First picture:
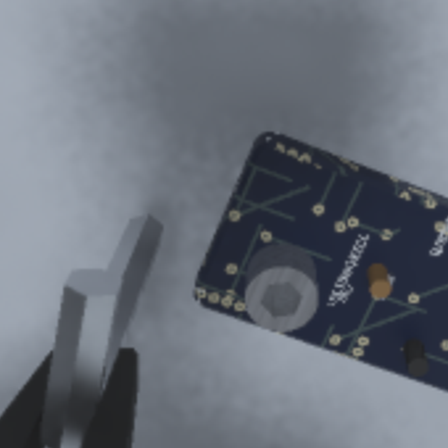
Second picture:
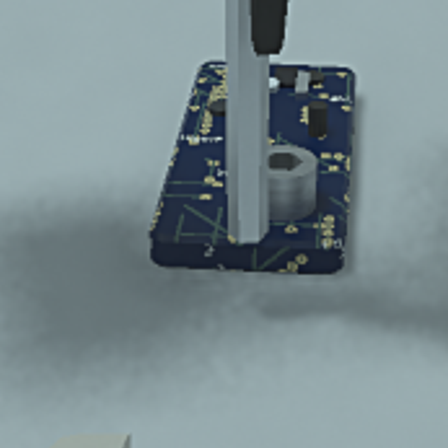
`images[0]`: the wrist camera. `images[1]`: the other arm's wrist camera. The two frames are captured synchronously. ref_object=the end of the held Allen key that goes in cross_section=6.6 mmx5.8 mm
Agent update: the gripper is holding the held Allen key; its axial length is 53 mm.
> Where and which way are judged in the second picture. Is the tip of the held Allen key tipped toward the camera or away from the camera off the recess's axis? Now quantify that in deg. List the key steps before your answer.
If it were straight, the held Allen key would be seen about 58° from end-on
It's seen about 56° from end-on
Its tail end leans 58 - 56 = 2° toward the camera, so its tip points away from the camera
=> Away, 2°
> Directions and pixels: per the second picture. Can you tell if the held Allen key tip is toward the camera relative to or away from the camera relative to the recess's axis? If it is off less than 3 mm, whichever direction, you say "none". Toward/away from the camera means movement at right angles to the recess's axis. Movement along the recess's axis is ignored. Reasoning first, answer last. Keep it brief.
The second picture: tip at [247, 234], recess at [282, 161]
The first picture: tip at [145, 230], recess at [281, 299]
Let g be the gap along the axis, d the offset away from the second picture's camera, and s the offset to the right in the second picture
s ≈ -5.9 mm
In the second picture it looks -12.1 mm out along the axis: 0.88 g + 0.48 d + 0.01 s = -12.1
In the first picture it looks -22.5 mm across the axis (right is positive): 0.95 d - 0.31 s = -22.5
Solving: g = 0.3 mm, d = -25.6 mm
=> Toward
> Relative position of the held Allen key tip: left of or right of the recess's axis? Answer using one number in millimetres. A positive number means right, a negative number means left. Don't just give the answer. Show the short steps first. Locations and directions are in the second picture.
Tip at [247, 234], recess at [282, 161]
Gap along the axis ≈ 0.3 mm
Pushed straight in, it lands at [247, 235]
Its miss has a component of 34.0 px left
Scale that way ≈ 5.77 px/mm
Offset = 34.0 / 5.77 = 5.9 mm
=> -5.9
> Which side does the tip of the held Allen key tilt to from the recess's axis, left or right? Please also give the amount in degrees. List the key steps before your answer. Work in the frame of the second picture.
Tip at [247, 234]
30 mm back along its center line: [247, 73]
If it were straight, that would be at [248, 69]
The difference has a component of 0.4 px left
At about 6.46 px/mm, that's 0.4 / 6.46 = 0.1 mm
Its tail end leans asin(0.1 / 30) = 0° that way
=> 0°
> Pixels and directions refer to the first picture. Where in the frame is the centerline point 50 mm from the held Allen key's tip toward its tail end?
[70, 414]
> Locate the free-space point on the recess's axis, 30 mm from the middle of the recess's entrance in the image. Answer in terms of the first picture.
[282, 407]
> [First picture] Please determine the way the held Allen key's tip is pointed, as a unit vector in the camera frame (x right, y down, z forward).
[0.00, -0.30, 0.95]
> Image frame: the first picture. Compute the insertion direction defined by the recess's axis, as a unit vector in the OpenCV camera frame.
[-0.04, -0.32, 0.95]
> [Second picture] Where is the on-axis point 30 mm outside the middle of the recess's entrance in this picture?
[284, 8]
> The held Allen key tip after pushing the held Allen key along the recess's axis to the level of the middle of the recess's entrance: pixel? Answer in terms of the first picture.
[146, 229]
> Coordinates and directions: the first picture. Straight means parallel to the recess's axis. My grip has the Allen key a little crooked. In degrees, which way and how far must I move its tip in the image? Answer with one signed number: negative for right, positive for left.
3°
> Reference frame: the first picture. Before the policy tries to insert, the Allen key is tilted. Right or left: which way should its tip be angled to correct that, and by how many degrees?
Left, 3 degrees
